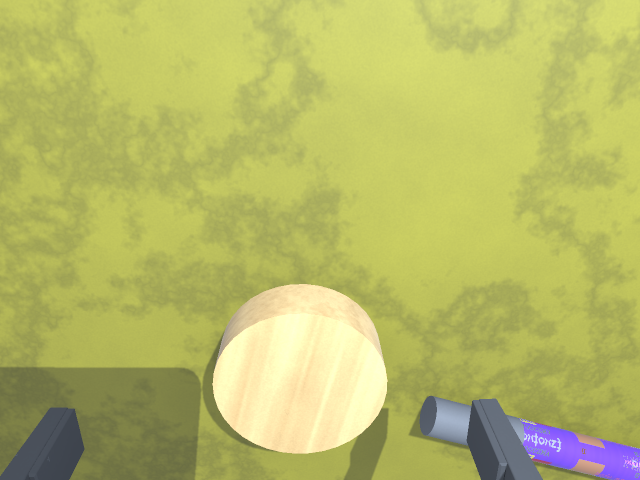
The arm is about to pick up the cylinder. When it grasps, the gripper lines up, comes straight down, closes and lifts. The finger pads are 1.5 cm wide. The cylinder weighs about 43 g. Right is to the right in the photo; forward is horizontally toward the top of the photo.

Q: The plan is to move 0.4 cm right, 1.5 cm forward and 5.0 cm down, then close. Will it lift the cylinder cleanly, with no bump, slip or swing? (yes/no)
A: no

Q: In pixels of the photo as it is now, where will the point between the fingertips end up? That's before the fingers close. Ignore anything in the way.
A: [294, 290]

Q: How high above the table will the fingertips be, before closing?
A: 1.3 cm
